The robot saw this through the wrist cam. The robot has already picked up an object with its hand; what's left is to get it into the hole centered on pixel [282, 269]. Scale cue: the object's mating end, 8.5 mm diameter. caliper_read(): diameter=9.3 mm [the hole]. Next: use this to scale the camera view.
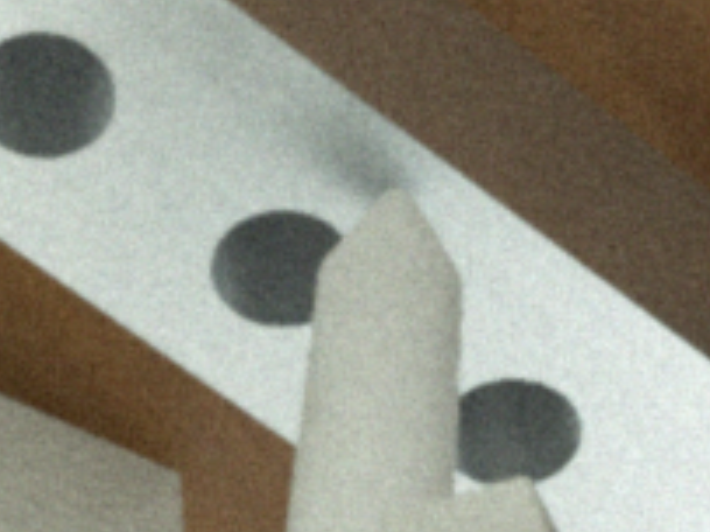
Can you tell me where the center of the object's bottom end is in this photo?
(397, 201)

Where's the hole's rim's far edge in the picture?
(289, 327)

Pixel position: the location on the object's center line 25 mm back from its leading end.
(370, 512)

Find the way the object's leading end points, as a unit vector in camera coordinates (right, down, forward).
[0.24, -0.59, 0.77]

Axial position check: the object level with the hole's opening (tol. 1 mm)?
yes

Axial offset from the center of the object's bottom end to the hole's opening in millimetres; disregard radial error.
0.4 mm

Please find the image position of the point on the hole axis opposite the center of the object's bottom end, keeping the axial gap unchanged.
(282, 273)

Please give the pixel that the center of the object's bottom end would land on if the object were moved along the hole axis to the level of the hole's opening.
(397, 198)

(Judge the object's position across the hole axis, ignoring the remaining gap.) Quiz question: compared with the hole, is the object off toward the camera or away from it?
Toward it

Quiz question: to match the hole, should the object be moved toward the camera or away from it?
Away from it

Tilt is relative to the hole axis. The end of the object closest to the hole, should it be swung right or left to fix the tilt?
It should be swung left.

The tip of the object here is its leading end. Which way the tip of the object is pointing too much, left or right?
It points too much to the right.

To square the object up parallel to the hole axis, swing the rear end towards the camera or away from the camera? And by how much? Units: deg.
towards, 7°

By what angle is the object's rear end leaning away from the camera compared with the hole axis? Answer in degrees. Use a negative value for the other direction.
7

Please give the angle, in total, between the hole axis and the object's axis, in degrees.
11°
